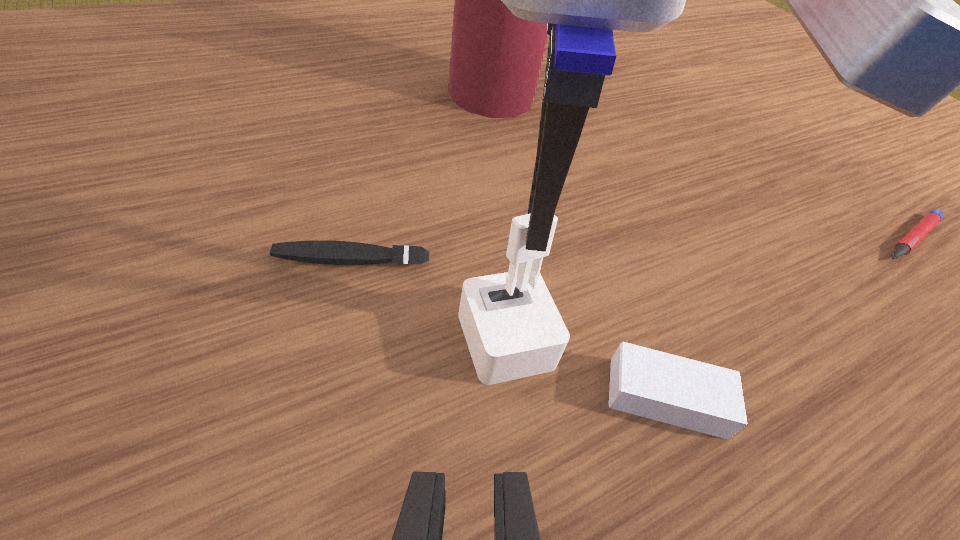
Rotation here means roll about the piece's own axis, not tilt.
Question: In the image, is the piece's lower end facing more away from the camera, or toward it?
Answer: away
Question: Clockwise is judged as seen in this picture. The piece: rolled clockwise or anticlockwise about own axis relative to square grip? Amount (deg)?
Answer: anticlockwise, 32°
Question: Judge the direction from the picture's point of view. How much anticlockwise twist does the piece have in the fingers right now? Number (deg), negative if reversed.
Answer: 32
